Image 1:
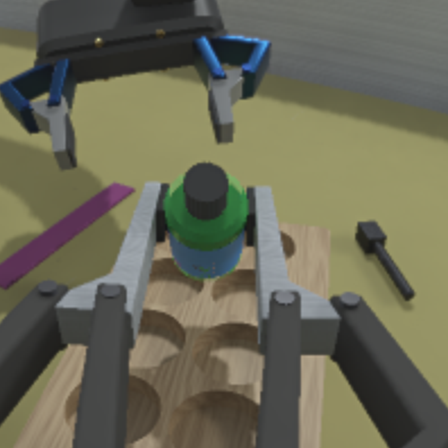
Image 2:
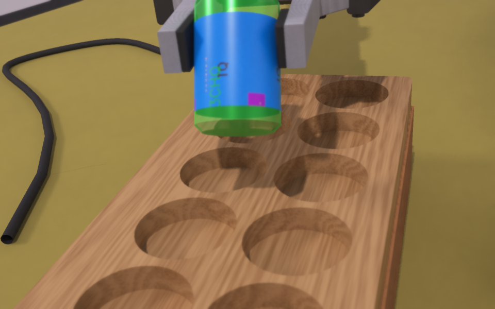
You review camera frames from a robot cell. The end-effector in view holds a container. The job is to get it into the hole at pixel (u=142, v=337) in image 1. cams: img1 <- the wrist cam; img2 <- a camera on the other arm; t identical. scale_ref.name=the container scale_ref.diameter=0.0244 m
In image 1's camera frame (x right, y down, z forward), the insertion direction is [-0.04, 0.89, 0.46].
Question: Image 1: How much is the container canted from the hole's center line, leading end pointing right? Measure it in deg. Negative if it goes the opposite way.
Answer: 3
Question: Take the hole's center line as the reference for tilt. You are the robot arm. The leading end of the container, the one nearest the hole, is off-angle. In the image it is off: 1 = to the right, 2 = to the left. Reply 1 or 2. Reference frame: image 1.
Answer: 1
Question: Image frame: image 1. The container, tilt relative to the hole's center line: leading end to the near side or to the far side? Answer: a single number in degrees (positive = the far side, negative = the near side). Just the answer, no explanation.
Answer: 34
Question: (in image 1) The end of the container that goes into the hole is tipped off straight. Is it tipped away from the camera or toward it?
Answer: away
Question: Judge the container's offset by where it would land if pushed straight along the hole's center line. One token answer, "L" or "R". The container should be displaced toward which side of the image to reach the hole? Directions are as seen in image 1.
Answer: L
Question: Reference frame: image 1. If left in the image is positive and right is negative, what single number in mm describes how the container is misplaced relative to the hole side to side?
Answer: -23.2 mm
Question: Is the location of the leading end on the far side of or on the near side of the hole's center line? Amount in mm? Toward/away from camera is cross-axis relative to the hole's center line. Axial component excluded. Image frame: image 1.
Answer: 15.9 mm to the far side
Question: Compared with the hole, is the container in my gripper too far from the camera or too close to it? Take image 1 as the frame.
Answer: It's too far from the camera.
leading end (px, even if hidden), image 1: (206, 250)
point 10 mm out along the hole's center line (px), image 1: (140, 315)
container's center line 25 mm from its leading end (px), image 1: (206, 220)
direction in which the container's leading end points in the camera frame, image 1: [-0.04, 0.48, 0.88]
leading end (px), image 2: (237, 132)
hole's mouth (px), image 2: (320, 175)
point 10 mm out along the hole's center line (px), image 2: (319, 148)
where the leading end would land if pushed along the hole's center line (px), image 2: (246, 207)
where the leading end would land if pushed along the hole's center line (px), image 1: (205, 306)
